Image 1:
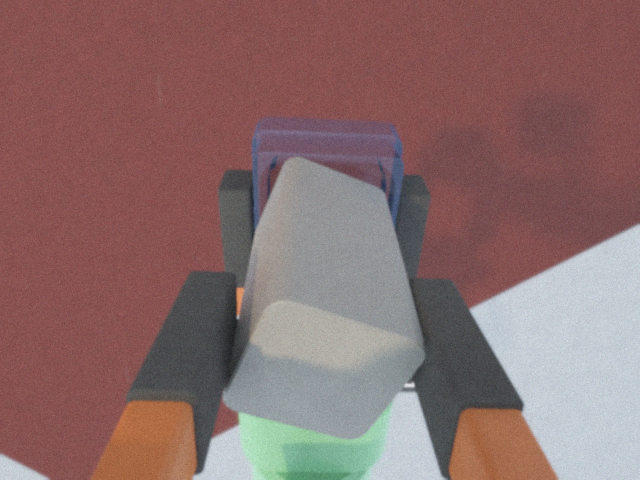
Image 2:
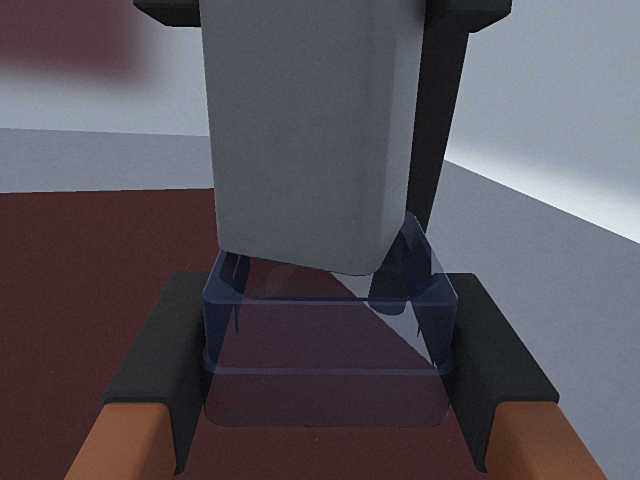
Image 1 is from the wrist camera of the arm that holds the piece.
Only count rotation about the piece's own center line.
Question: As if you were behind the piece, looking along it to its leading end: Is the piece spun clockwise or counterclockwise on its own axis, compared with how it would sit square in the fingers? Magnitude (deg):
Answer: clockwise, 21°
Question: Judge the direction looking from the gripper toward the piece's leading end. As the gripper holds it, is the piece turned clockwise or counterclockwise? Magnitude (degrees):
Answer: clockwise, 21°
